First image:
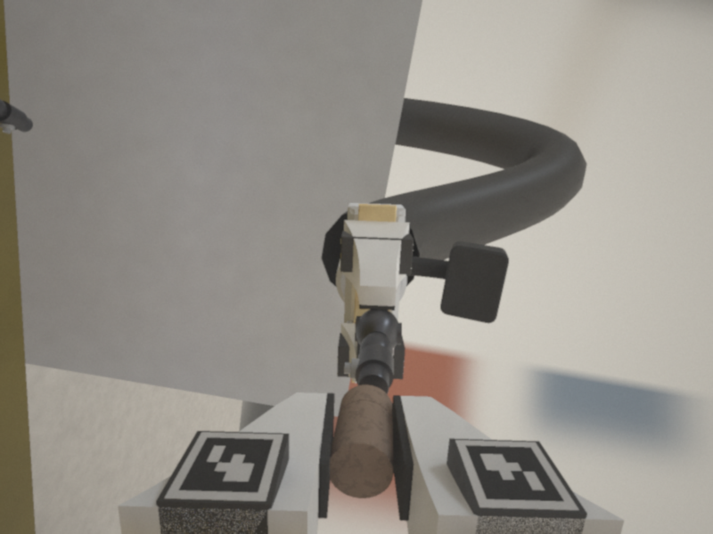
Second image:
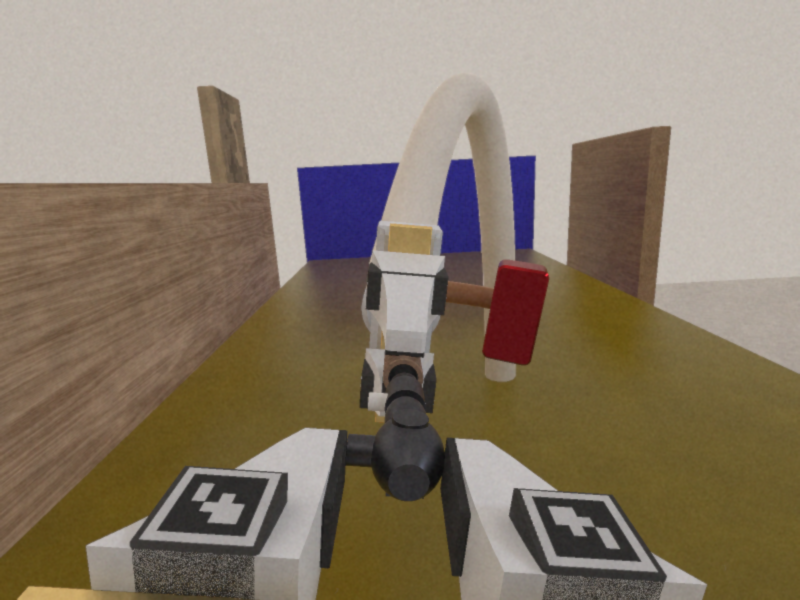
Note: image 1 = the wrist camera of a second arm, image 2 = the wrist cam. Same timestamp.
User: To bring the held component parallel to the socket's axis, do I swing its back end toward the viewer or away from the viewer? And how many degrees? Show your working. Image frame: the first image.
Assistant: Tip at [373, 388]
50 mm back along its center line: [378, 324]
If it were straight, that would be at [378, 324]
The difference has a component of 0.0 px toward the viewer
At about 2.19 px/mm, that's 0.0 / 2.19 = 0.0 mm
Its back end leans asin(0.0 / 50) = 0° that way
=> 0°
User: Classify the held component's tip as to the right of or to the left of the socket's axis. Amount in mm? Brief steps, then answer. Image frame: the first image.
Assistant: Tip at [373, 388], socket at [366, 407]
Gap along the axis ≈ 10.2 mm
Pushed straight in, it lands at [371, 408]
Its miss has a component of 5.1 px to the right
Scale that way ≈ 3.6 px/mm
Offset = 5.1 / 3.6 = 1.4 mm
=> Right, 1.4 mm
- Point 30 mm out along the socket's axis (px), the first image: [371, 357]
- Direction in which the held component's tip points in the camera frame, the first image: [-0.08, 0.25, -0.97]
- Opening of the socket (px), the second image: [403, 378]
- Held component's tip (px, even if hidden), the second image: [404, 385]
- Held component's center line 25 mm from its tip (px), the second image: [405, 420]
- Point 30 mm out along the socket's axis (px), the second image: [404, 416]
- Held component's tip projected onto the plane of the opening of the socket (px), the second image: [403, 374]
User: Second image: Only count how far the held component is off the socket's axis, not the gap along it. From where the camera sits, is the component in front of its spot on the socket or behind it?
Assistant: in front
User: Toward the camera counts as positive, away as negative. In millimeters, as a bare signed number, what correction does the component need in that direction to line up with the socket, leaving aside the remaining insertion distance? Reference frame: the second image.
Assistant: -1.4
